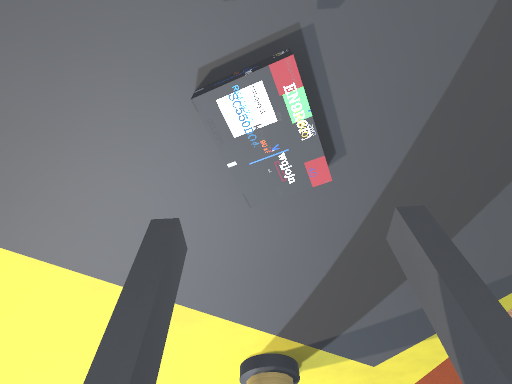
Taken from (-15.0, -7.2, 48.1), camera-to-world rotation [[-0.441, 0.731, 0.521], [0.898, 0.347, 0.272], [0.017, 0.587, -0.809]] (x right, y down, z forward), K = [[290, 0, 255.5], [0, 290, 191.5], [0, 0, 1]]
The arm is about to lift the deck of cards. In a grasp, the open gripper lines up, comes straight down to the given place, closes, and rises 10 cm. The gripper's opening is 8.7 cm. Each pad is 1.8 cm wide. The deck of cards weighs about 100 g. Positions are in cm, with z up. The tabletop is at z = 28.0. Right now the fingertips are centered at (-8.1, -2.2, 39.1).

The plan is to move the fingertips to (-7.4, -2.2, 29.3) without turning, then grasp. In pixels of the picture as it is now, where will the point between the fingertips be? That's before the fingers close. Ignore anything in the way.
(268, 138)

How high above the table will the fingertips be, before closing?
1.3 cm

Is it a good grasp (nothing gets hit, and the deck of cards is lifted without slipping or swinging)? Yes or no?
Yes

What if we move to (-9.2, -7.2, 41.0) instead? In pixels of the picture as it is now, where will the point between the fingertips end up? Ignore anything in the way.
(169, 196)

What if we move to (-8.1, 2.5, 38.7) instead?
(370, 251)

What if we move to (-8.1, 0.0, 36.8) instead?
(318, 208)

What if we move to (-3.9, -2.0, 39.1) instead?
(248, 285)

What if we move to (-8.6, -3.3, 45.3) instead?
(284, 383)

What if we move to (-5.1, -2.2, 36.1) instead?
(254, 225)

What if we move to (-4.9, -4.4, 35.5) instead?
(218, 208)

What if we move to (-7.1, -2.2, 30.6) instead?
(265, 151)
